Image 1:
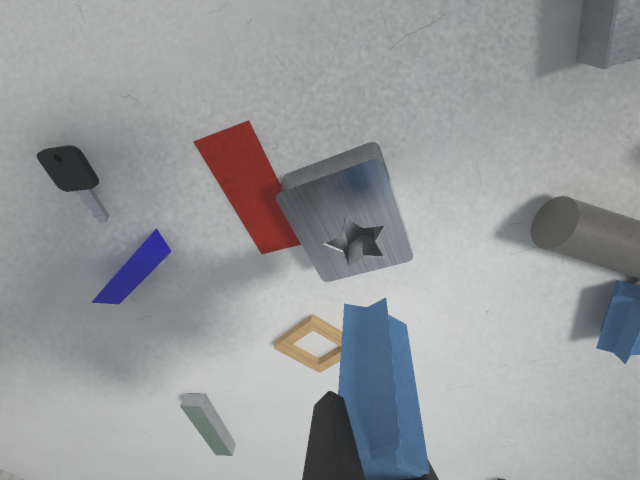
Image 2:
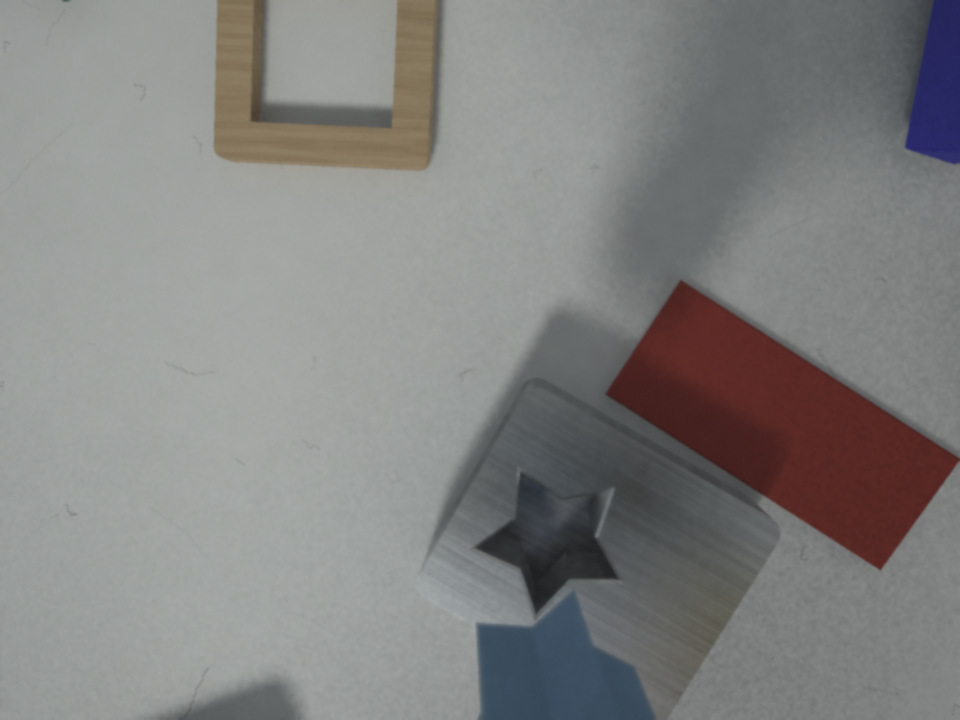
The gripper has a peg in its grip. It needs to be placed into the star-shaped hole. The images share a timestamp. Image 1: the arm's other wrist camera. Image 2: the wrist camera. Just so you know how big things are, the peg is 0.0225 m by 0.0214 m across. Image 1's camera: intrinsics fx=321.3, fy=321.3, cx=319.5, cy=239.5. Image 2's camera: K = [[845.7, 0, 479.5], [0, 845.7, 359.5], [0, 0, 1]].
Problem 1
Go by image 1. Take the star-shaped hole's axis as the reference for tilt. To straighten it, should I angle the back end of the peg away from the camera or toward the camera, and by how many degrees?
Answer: Away from the camera, 5.3 degrees
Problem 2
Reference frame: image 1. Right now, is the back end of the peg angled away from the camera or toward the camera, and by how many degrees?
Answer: Toward the camera, 5.3 degrees
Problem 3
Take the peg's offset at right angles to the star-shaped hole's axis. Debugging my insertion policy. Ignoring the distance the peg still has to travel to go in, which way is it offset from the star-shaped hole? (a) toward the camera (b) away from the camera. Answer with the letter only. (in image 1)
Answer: a
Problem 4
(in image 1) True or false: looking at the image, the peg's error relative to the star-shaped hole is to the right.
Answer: True
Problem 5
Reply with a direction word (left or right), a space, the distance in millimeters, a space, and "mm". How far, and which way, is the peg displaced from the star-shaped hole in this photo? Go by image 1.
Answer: right 4.1 mm
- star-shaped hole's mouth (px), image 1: [357, 243]
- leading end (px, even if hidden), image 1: [371, 318]
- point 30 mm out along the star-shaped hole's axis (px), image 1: [358, 291]
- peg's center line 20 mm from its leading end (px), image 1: [372, 369]
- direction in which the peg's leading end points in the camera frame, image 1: [0.11, -0.53, 0.84]
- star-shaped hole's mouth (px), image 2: [552, 542]
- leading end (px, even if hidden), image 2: [546, 664]
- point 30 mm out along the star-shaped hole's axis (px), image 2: [558, 601]
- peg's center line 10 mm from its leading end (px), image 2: [554, 704]
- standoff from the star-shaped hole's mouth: 43.9 mm
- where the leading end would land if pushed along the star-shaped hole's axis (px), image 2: [540, 560]
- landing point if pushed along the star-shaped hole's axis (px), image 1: [366, 240]
